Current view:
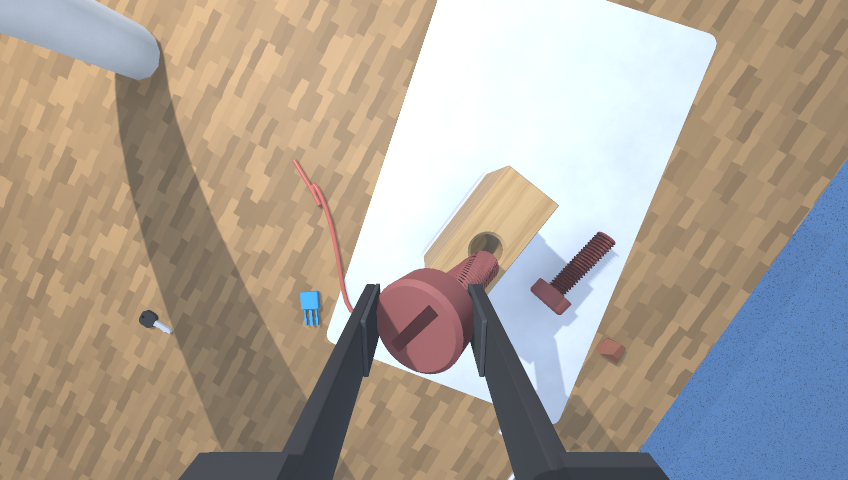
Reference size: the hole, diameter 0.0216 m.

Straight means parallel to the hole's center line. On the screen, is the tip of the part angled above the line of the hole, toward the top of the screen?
Yes
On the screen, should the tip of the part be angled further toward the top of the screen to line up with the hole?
No
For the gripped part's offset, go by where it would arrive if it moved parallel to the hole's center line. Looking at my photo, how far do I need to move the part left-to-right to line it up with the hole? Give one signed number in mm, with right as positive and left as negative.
+4.2 mm
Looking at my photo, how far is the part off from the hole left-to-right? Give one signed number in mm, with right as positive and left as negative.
-4.2 mm
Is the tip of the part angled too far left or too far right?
Too far right
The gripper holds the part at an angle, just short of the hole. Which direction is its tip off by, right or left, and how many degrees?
Right, 29 degrees
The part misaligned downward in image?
Yes
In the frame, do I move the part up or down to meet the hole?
up
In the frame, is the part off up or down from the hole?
down
